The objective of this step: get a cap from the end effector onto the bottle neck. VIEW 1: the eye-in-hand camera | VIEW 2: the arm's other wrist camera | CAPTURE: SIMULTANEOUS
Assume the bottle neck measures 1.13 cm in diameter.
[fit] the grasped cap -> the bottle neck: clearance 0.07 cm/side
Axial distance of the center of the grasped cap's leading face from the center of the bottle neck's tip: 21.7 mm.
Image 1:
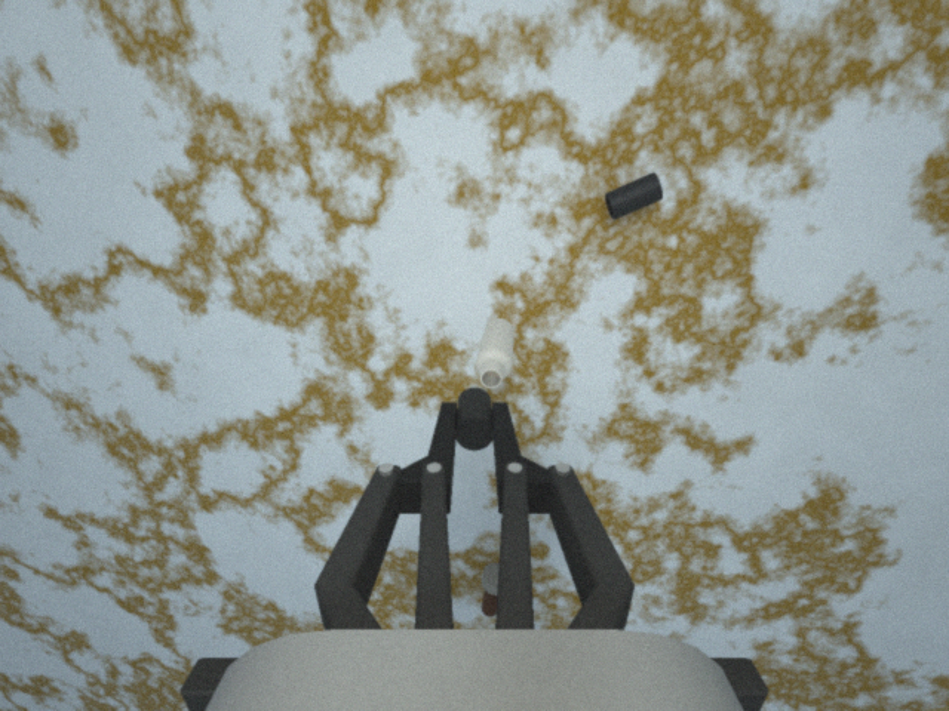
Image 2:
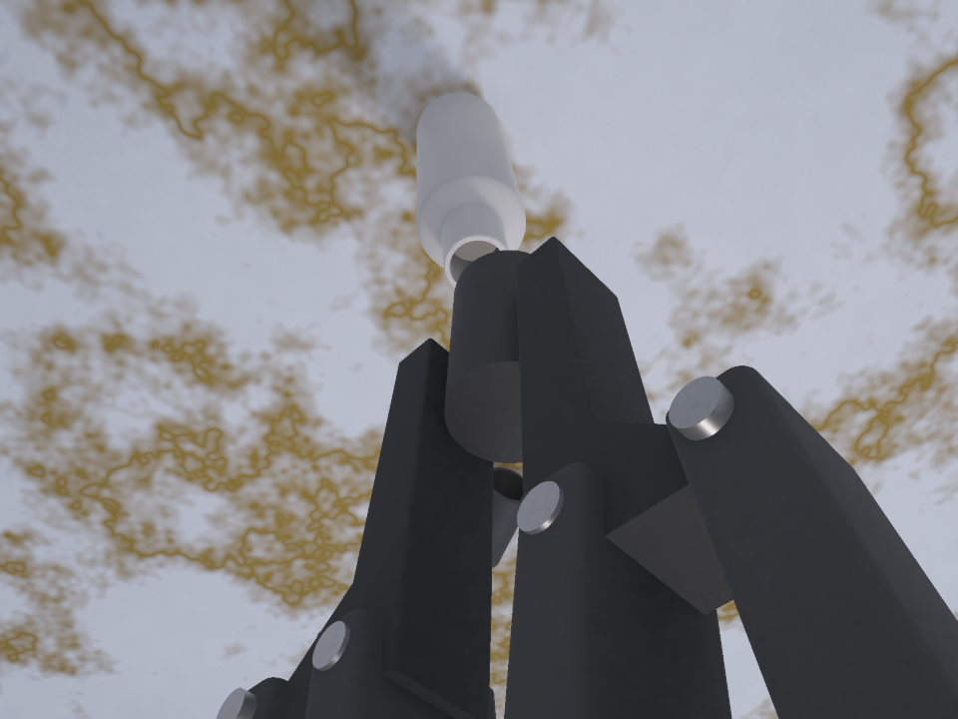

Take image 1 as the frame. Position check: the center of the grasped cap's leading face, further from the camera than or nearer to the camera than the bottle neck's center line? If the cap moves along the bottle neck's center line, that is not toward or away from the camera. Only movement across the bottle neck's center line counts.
further
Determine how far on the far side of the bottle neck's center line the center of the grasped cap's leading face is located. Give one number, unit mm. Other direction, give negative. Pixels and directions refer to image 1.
2.6
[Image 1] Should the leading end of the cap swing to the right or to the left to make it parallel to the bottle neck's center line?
right
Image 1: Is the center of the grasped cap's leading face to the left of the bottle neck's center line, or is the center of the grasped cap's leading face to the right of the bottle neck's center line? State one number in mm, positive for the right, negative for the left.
-5.6
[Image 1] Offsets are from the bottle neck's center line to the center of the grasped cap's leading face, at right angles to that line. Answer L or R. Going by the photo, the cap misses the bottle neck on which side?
L
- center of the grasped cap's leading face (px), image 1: (474, 402)
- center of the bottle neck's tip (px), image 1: (491, 378)
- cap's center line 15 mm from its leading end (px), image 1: (474, 419)
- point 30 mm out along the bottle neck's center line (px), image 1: (485, 409)
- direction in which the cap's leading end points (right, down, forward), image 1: [0.00, -0.38, 0.92]
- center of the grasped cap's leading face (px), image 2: (508, 297)
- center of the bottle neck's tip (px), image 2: (477, 266)
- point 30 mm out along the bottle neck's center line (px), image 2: (490, 360)
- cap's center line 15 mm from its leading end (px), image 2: (509, 359)
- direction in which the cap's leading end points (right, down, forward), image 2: [0.02, -0.58, 0.81]
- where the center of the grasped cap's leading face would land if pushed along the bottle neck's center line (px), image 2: (496, 236)
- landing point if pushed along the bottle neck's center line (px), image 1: (479, 381)
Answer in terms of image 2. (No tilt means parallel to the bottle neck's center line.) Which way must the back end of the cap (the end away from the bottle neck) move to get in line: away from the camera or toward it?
Toward it
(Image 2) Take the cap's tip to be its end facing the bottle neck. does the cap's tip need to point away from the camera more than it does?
yes
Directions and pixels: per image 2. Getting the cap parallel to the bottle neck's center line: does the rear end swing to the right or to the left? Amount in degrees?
5 degrees right
